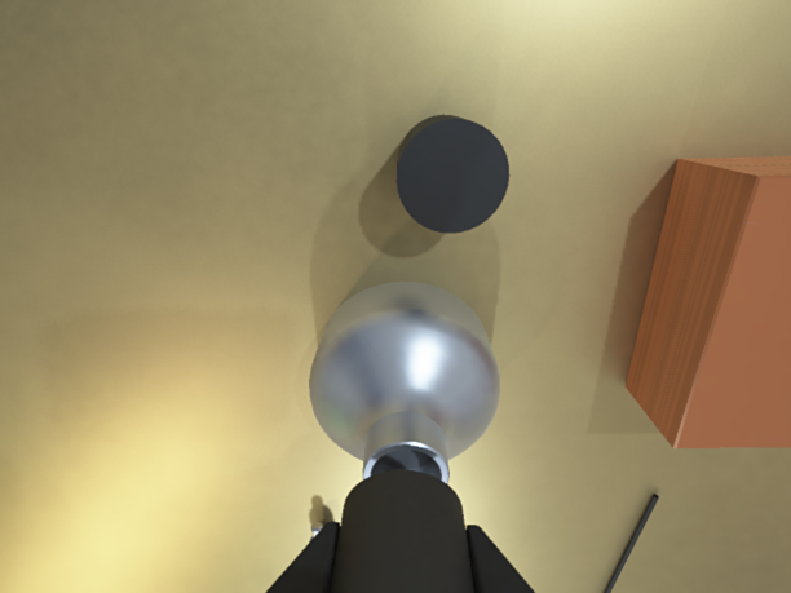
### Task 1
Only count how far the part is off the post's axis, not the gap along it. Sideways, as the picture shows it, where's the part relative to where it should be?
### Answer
Too far left
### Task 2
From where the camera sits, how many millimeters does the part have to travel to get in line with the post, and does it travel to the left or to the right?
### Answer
0.9 mm, to the right
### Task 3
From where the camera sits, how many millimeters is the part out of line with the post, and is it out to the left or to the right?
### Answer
0.9 mm, to the left
